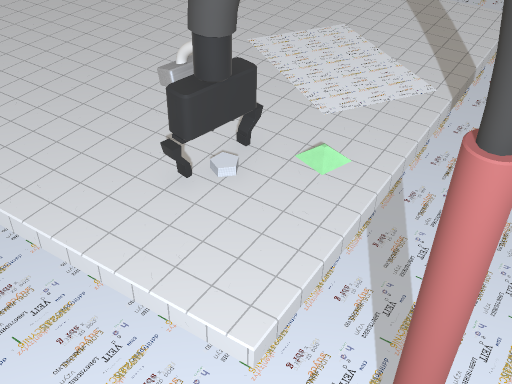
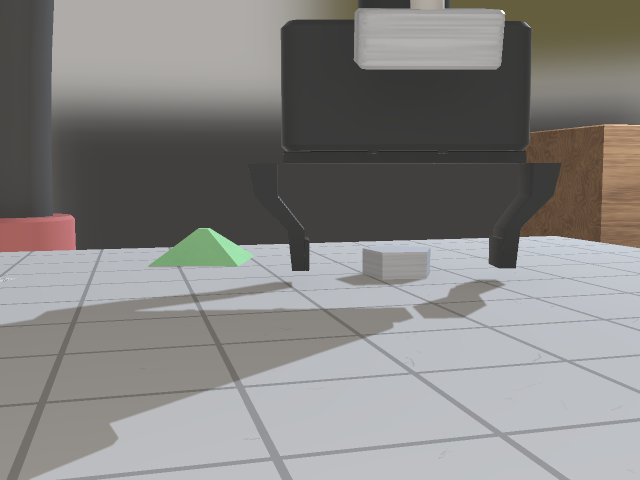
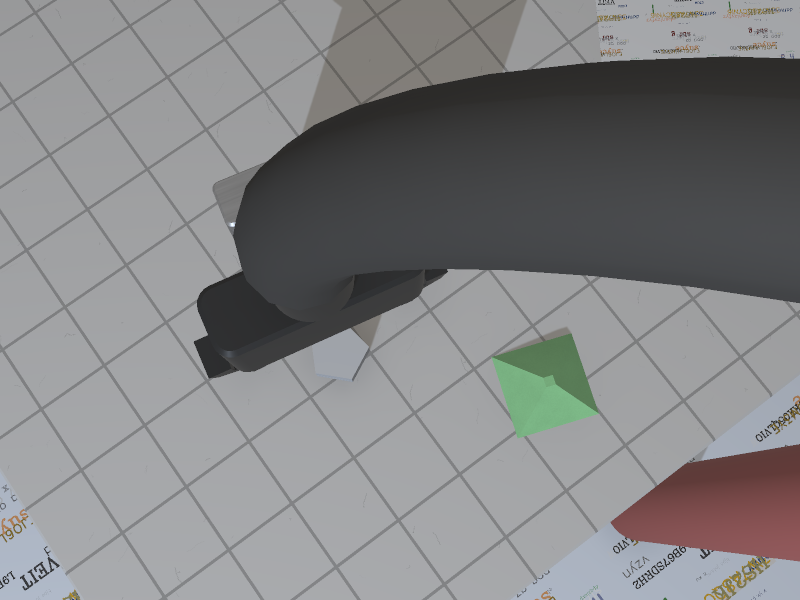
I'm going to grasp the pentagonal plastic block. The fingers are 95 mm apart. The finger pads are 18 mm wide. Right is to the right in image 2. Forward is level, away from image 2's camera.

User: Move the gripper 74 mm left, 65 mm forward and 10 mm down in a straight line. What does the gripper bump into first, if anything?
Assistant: The pentagonal plastic block
